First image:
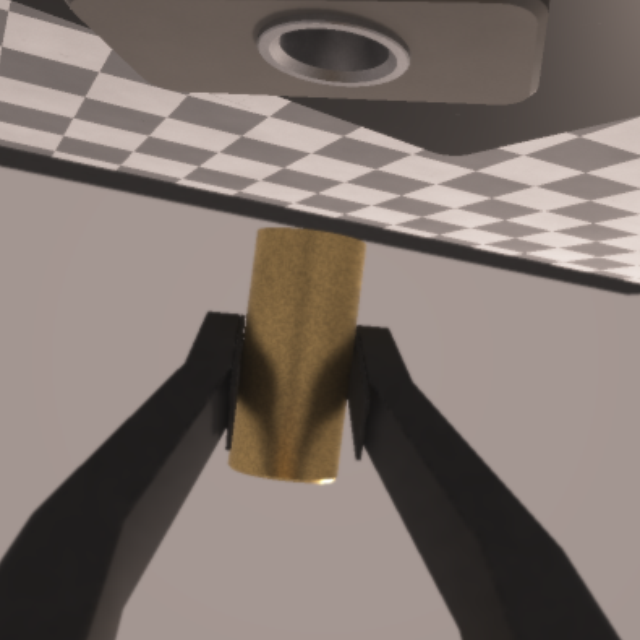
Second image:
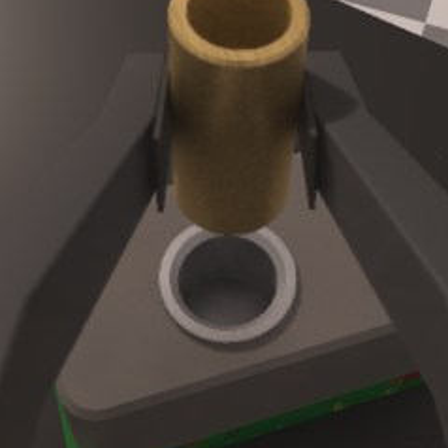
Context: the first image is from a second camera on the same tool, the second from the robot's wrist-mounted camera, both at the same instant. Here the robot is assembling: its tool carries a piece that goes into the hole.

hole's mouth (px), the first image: (333, 57)
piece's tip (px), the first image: (311, 238)
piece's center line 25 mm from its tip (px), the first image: (297, 349)
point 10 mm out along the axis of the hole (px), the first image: (328, 101)
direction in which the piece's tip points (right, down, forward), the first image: [0.13, -0.99, 0.00]
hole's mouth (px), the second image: (228, 275)
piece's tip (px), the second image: (231, 186)
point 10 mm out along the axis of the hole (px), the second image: (228, 256)
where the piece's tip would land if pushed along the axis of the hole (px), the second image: (228, 275)
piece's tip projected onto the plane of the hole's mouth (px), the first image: (333, 57)

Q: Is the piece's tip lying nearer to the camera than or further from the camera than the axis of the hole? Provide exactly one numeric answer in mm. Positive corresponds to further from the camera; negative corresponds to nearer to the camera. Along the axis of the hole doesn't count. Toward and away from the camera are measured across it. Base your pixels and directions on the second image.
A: 0.0

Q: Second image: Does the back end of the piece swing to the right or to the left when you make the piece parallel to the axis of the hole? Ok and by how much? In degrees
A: 0°

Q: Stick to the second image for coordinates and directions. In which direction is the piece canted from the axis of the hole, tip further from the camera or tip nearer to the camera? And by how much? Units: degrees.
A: nearer, 2°
